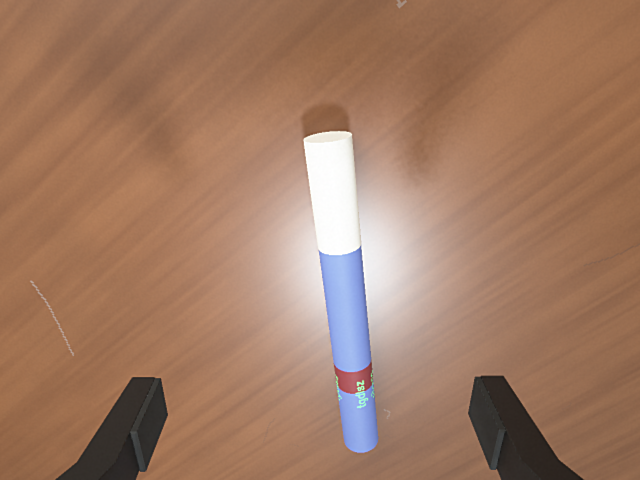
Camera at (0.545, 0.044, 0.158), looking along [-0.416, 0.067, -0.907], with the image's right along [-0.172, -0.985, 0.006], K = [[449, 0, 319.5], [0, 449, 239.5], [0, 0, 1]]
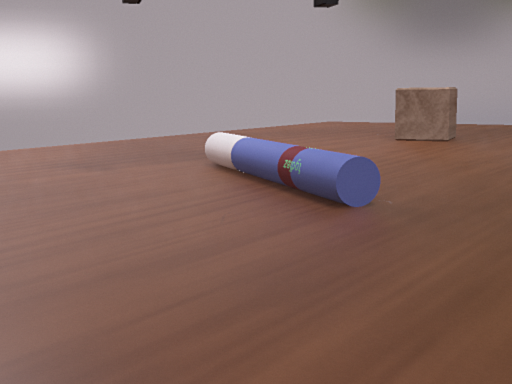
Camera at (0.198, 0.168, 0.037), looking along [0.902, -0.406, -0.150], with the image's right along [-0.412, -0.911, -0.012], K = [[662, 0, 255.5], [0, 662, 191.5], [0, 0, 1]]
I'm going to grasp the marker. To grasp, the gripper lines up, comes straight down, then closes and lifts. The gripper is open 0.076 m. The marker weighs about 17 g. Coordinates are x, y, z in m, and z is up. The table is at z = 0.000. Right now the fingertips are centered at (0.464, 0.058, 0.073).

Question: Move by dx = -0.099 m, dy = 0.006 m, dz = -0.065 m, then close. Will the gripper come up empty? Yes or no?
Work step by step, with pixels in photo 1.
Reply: Open fingertips: (262, 453) and (422, 453)
Their height above the table: 0.008 m
Way in: clear.
Between the pads: nothing. They close 0.003 m to the side of it.
Answer: Yes

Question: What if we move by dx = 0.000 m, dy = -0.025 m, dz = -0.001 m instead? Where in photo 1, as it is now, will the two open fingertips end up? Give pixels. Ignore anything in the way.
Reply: (264, 379) and (572, 378)

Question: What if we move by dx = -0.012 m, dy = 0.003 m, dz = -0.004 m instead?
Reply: (171, 421) and (454, 419)

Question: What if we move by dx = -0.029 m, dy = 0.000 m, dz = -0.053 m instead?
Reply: (231, 352) and (430, 351)
